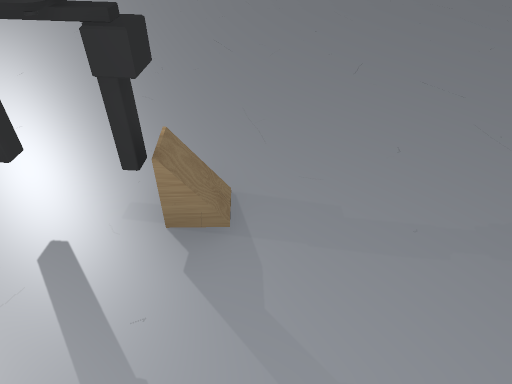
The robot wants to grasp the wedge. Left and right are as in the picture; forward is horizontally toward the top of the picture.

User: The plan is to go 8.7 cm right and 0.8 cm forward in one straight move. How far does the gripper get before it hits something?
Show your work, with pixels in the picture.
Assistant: Path of the gripper's tip: (71, 159) to (222, 152)
Height above the table: 3.4 cm to 3.4 cm
After 1.0 cm, a finger hits the wedge at (160, 135).
Answer: About 1.0 cm
